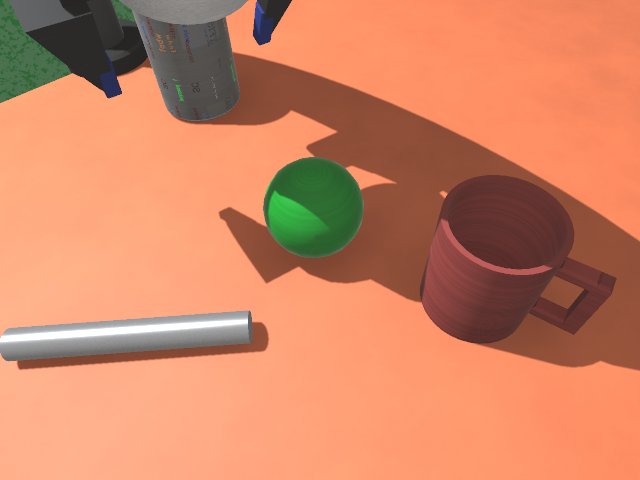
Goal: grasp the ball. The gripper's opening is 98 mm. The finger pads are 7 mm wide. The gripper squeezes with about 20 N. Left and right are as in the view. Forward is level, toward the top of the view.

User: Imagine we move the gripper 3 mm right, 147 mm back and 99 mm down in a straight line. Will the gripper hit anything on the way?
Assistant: Yes
